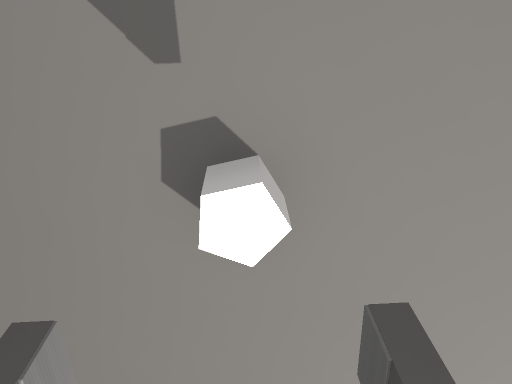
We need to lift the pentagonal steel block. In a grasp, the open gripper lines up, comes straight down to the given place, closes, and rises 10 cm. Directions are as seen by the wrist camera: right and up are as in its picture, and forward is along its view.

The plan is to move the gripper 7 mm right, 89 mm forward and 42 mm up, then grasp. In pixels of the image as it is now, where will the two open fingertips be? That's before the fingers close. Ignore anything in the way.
(172, 190) and (324, 183)

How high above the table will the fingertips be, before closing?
14 mm

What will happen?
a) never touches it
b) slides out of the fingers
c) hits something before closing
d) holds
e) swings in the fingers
d
